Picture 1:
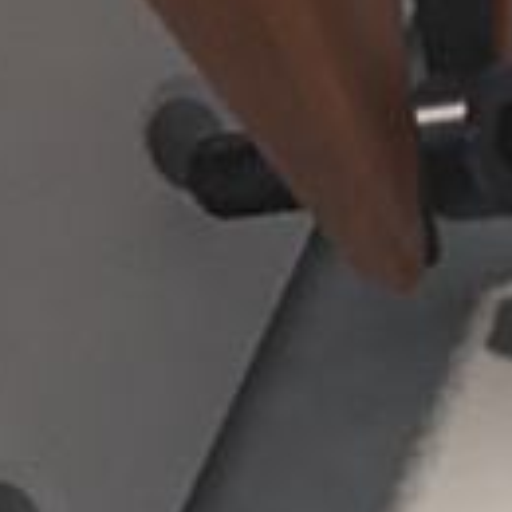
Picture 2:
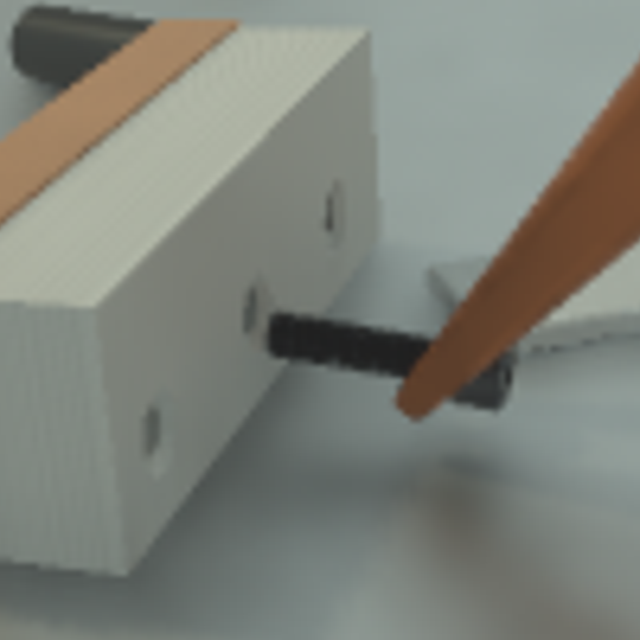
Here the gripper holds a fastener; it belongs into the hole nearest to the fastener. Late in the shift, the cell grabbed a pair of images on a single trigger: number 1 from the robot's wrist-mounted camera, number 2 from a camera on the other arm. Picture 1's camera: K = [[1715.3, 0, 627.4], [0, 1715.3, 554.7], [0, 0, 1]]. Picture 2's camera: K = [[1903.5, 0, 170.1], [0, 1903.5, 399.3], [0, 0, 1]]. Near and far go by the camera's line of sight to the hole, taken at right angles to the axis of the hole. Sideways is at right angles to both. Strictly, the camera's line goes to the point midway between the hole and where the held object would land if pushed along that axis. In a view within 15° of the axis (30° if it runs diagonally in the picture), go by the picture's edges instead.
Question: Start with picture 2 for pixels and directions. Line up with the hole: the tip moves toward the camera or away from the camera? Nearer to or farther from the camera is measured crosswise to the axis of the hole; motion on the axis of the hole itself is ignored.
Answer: Away
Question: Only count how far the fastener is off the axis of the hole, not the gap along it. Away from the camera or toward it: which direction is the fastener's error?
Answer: Toward the camera.
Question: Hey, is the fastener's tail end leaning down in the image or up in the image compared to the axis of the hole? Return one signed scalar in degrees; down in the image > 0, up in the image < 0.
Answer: 5
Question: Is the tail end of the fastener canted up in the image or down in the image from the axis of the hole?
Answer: Down
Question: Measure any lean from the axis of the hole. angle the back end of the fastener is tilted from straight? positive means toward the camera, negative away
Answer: -3°
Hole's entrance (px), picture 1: (200, 142)
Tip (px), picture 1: (218, 178)
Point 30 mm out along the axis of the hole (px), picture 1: (473, 62)
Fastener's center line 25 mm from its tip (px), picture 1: (474, 144)
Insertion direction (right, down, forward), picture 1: [-0.72, -0.01, 0.69]
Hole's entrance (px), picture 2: (257, 312)
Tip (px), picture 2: (272, 332)
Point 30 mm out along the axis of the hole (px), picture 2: (499, 330)
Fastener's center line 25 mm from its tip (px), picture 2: (475, 368)
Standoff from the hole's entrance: 3 mm
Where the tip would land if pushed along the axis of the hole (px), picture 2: (250, 330)
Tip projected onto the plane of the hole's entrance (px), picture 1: (196, 184)
